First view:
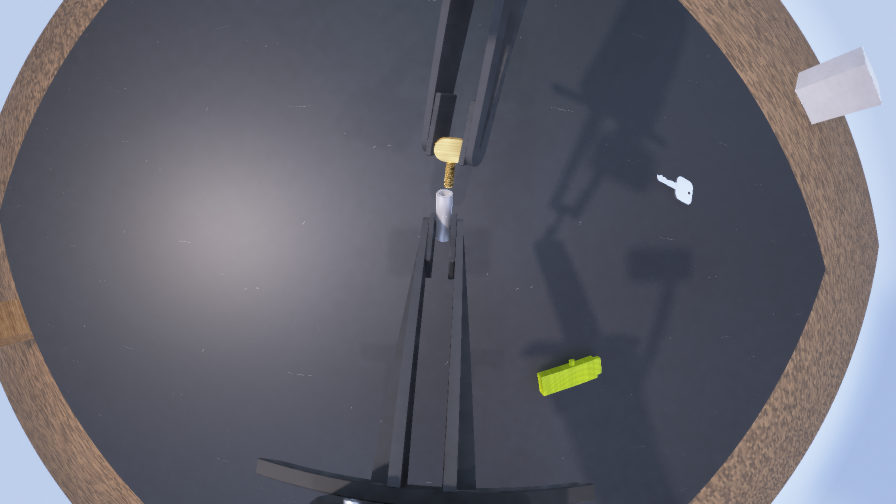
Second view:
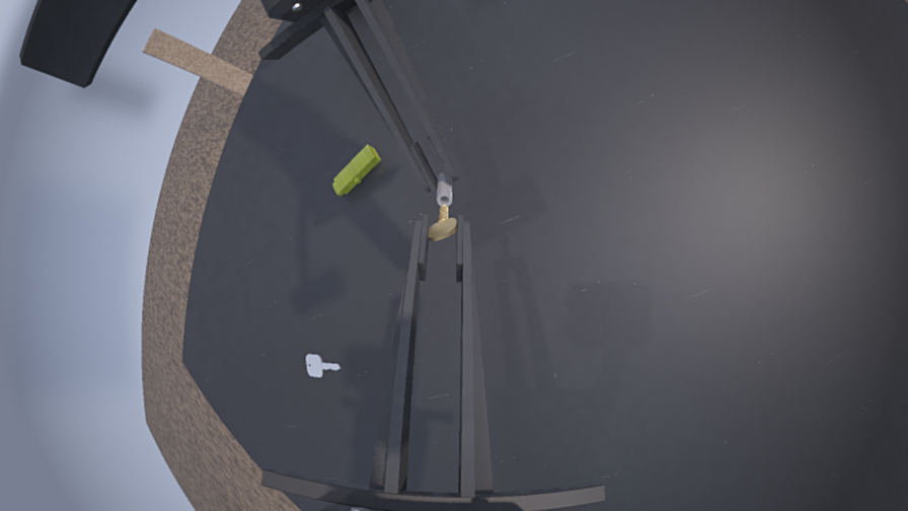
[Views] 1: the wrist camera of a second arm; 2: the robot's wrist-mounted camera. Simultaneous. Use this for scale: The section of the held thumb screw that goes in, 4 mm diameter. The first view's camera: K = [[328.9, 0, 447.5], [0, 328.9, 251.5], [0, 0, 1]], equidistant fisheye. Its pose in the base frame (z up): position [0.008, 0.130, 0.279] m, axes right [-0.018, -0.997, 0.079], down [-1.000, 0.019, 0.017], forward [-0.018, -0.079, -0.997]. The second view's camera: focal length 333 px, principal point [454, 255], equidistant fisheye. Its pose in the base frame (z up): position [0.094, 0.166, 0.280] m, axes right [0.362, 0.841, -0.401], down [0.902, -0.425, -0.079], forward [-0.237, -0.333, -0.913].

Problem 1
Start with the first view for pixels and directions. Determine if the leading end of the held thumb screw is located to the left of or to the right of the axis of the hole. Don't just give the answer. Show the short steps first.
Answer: Leading end at [448, 186], hole at [444, 193]
Gap along the axis ≈ 2.3 mm
Pushed straight in, it lands at [448, 190]
Its miss has a component of 3.5 px to the right
Scale that way ≈ 2.3 px/mm
Offset = 3.5 / 2.3 = 1.5 mm
Final answer: right
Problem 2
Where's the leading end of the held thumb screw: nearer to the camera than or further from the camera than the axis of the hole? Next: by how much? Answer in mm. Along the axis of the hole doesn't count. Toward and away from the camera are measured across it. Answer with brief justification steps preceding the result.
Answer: The first view: leading end at [448, 186], hole at [444, 193]
The second view: leading end at [444, 207], hole at [444, 200]
Let g be the gap along the axis, d the offset away from the first view's camera, and s the offset to the right in the first view
s ≈ 1.5 mm
In the first view it looks 3.2 mm out along the axis: 0.87 g + 0.5 d = 3.2
In the second view it looks -0.2 mm across the axis (right is positive): 0.48 d - 0.88 s = -0.2
Solving: g = 2.3 mm, d = 2.3 mm
Final answer: further, 2.3 mm
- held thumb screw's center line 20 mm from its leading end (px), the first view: [452, 143]
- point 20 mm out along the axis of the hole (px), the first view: [446, 150]
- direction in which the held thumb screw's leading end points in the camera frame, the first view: [-0.09, 0.77, 0.63]
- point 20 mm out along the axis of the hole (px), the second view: [444, 223]
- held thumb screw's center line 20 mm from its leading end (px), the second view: [442, 233]
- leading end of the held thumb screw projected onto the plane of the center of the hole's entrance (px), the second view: [444, 205]
